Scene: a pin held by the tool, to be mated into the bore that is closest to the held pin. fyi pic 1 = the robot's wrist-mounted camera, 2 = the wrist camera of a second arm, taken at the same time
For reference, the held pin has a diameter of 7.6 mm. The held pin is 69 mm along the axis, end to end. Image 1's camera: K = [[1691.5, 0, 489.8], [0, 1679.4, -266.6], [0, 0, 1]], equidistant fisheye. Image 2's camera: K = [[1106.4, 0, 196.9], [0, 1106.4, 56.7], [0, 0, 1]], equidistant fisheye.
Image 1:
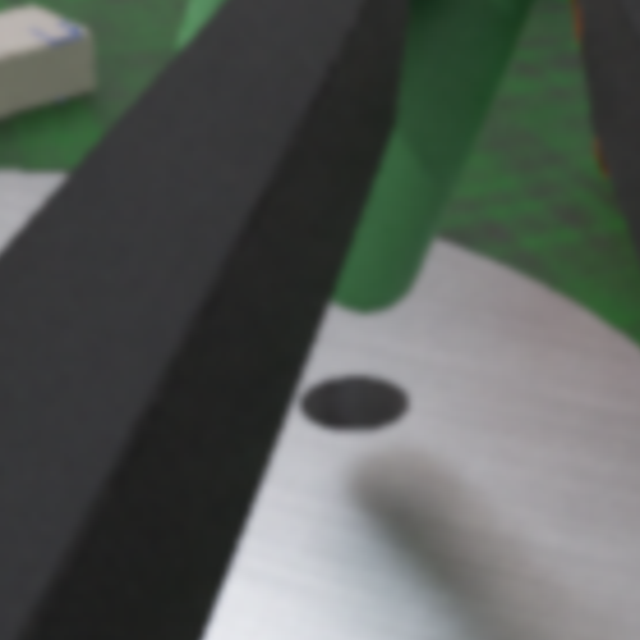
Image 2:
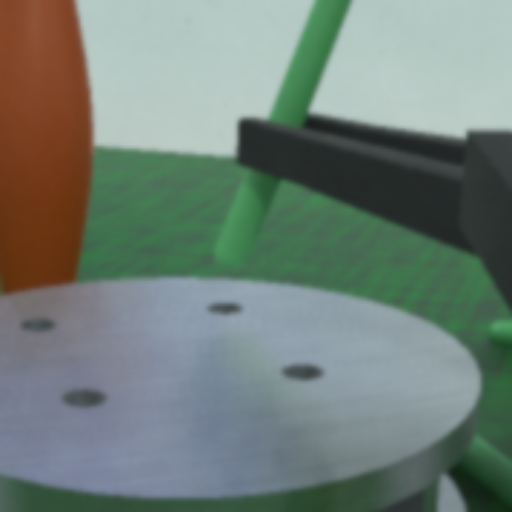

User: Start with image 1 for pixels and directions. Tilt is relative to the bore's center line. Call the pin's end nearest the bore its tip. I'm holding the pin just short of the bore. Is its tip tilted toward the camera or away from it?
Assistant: Away from the camera.
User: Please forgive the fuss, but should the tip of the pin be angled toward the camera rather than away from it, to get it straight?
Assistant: Yes
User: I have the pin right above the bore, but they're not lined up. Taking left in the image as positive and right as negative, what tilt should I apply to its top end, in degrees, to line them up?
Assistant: 18°
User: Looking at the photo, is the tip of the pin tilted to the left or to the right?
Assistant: To the left.
